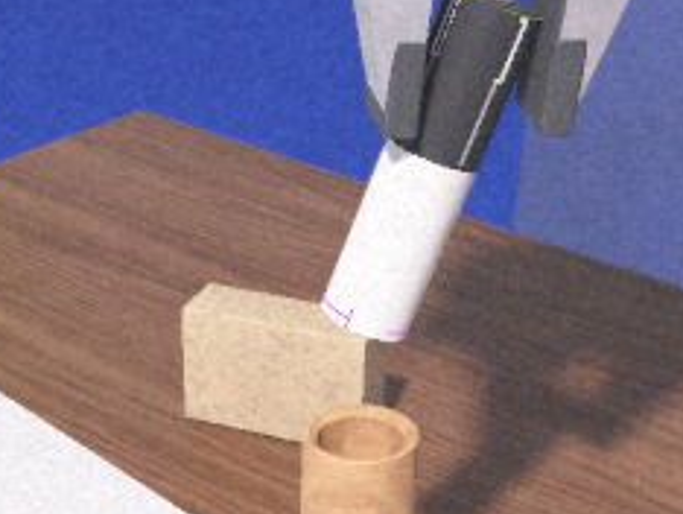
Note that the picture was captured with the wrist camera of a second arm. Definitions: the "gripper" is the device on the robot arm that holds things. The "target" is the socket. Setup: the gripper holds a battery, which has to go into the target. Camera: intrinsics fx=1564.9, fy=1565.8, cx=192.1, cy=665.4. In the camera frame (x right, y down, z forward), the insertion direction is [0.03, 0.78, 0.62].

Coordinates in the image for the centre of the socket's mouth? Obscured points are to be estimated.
(360, 432)
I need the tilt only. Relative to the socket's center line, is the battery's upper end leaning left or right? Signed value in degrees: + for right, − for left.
20
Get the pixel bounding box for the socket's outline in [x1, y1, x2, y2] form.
[316, 410, 405, 455]
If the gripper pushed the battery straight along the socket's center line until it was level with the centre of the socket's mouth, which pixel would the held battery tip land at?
(358, 429)
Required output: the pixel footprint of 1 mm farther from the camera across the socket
2.4
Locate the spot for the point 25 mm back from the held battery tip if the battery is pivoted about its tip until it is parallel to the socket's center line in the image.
(368, 202)
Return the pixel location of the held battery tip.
(362, 321)
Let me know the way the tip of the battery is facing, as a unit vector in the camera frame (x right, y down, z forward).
[-0.32, 0.79, 0.52]
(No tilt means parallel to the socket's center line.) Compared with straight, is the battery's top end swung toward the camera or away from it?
The top end is swung away from the camera.
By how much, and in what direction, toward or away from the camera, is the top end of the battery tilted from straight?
7° away from the camera
